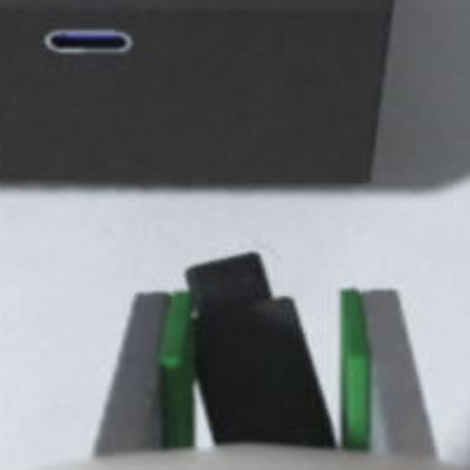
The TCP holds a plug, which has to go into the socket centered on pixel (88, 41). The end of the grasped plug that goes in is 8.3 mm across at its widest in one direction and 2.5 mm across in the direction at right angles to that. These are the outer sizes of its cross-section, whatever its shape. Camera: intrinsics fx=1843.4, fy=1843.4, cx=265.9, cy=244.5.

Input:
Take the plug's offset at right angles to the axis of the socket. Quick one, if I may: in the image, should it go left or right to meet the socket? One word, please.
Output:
left
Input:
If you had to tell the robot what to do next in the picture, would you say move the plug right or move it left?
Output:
I'd say move it left.
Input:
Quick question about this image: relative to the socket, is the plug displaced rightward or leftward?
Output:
It's displaced rightward.
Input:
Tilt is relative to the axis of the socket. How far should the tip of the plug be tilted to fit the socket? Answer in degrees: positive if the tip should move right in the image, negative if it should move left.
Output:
+14.6°
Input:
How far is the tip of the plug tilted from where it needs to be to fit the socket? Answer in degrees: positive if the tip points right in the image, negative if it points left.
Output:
-14.6°
